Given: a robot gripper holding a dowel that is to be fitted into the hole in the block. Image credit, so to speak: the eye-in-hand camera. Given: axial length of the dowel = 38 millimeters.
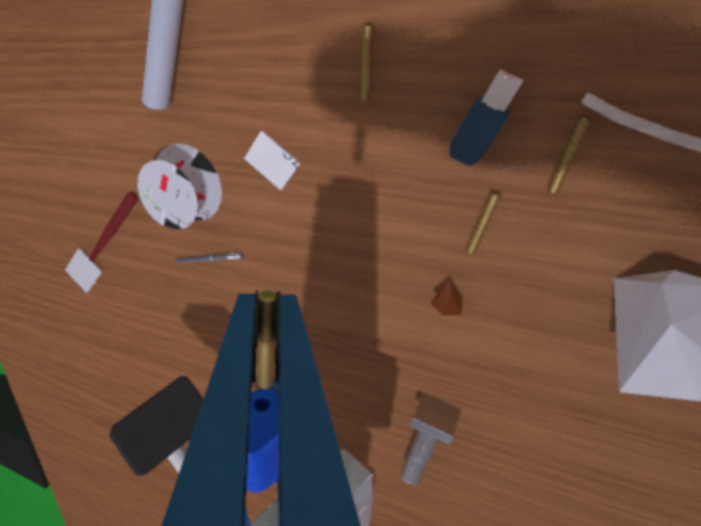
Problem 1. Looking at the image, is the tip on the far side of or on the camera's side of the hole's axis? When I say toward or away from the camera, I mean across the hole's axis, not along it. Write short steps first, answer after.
Tip at (265, 384), hole at (261, 404)
Gap along the axis ≈ 9.0 mm
Pushed straight in, it lands at (267, 398)
Its miss has a component of 4.7 px away from the camera
Scale that way ≈ 2.47 px/mm
Offset = 4.7 / 2.47 = 1.9 mm
So: far side
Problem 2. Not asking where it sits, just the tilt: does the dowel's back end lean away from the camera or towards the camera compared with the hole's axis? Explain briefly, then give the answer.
If it were straight, the dowel would be seen about 34° from end-on
It's seen about 44° from end-on
Its back end leans 44 - 34 = 10° away from the camera, so its tip points towards the camera
So: away
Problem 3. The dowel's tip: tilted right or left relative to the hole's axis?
left
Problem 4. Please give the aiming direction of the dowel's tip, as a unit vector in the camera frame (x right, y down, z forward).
[-0.01, 0.84, 0.54]
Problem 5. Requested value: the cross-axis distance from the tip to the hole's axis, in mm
3.0
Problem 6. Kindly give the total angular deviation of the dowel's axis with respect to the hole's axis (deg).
12
